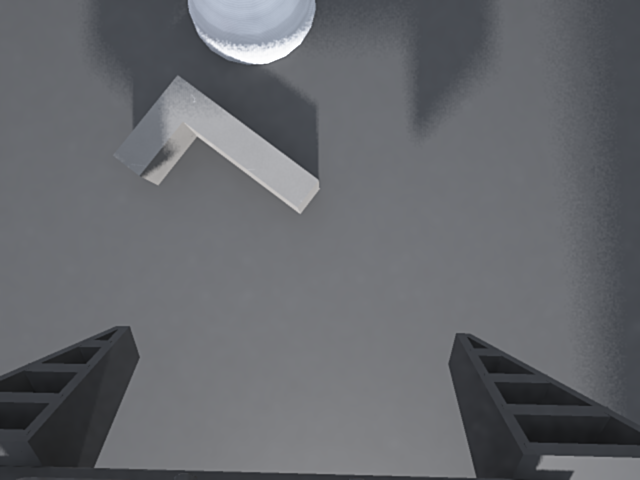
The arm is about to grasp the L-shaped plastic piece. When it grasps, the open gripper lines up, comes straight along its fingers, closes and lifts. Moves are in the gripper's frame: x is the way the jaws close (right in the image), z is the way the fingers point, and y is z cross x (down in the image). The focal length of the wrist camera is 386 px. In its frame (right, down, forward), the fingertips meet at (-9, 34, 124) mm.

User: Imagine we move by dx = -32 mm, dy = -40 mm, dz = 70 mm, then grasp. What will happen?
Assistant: It's held firmly, and lifts cleanly.

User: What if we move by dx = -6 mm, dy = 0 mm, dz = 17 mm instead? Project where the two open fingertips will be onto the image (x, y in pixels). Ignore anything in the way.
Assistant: (137, 307) and (421, 313)
